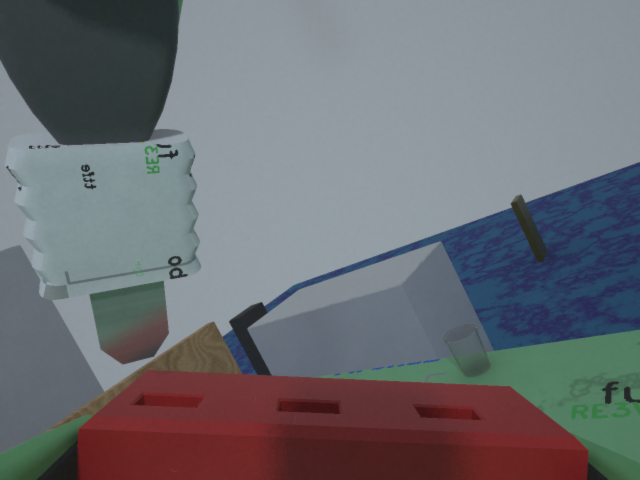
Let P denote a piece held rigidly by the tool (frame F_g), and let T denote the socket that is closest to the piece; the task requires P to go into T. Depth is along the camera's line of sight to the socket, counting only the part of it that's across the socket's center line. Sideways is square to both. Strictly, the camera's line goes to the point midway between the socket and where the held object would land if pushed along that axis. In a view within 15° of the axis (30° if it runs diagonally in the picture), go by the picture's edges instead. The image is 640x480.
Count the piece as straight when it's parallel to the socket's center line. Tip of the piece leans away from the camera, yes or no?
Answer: Yes

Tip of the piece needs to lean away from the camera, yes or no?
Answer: No

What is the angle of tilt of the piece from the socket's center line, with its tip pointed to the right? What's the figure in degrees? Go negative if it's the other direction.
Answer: 7

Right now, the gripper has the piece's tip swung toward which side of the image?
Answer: Right

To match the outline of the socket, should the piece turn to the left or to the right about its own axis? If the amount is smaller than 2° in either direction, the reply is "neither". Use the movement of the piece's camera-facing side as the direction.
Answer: Left

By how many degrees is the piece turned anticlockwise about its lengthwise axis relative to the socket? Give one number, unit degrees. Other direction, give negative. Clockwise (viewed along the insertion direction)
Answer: 28
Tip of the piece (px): (137, 356)
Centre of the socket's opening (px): (168, 399)
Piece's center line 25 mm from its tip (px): (123, 263)
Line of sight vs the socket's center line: 69°
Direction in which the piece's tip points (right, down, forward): [-0.09, 0.88, 0.47]
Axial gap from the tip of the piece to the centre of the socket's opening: 10 mm
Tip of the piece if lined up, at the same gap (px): (170, 355)
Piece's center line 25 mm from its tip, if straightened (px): (142, 247)
